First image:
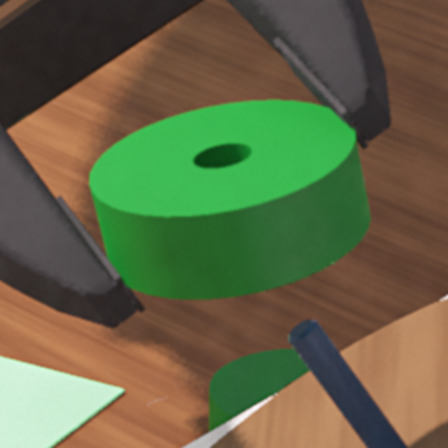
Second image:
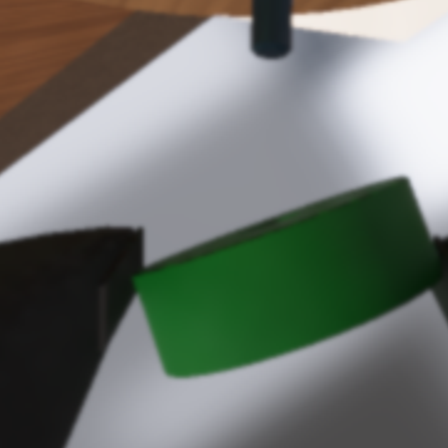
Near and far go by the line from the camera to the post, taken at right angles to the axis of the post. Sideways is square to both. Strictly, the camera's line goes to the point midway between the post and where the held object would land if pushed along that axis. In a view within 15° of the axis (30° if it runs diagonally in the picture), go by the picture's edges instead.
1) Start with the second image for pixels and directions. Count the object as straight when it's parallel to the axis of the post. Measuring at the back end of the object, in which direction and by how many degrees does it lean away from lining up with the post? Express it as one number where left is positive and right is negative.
-21°

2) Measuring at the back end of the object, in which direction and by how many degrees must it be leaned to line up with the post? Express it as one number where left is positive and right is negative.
+21°

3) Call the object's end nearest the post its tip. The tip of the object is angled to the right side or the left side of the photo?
It is angled to the left side.

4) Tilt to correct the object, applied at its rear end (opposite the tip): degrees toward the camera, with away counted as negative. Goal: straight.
10°

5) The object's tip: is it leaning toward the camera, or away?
toward

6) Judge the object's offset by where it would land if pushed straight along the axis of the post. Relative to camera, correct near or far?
Near
